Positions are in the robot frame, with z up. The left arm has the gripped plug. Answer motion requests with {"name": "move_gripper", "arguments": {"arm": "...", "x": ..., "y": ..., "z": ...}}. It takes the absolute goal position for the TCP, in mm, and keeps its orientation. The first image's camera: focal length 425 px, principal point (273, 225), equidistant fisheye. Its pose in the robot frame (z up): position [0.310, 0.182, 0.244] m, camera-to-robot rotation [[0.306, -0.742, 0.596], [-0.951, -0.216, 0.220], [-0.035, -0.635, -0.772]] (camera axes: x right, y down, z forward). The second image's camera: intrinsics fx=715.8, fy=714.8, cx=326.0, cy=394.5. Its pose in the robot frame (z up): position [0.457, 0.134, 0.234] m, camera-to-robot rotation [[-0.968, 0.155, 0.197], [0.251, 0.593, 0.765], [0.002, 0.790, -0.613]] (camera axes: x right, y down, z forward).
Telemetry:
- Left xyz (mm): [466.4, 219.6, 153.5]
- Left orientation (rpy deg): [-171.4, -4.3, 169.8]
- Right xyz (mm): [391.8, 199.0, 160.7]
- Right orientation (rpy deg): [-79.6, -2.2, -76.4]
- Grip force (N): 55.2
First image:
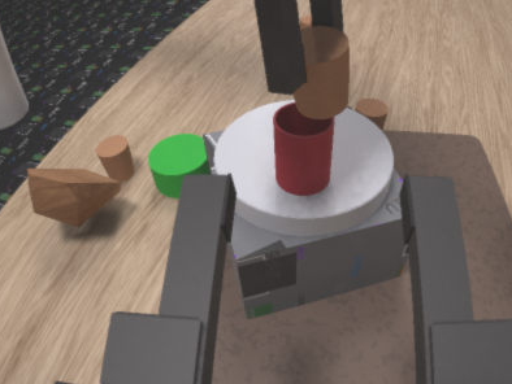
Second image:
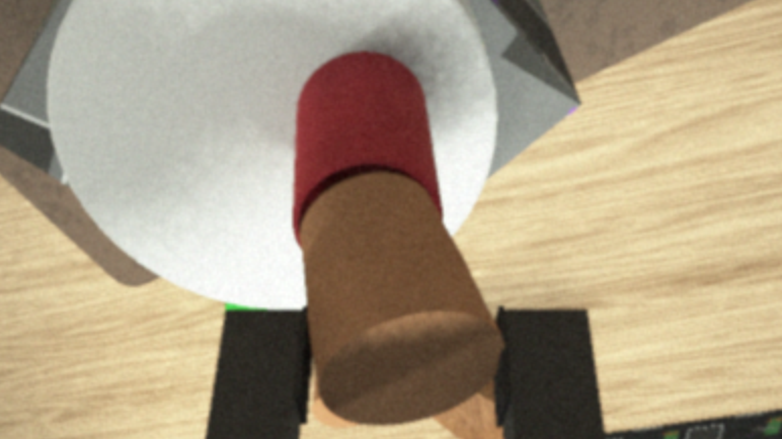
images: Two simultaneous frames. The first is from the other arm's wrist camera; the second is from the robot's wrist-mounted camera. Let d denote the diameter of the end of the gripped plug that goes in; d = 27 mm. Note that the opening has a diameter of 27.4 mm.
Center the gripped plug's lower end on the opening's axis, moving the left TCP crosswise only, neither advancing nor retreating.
{"name": "move_gripper", "arguments": {"arm": "left", "x": 467.8, "y": 228.5, "z": 153.5}}
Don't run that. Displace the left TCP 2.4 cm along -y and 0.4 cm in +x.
{"name": "move_gripper", "arguments": {"arm": "left", "x": 470.4, "y": 195.6, "z": 153.5}}
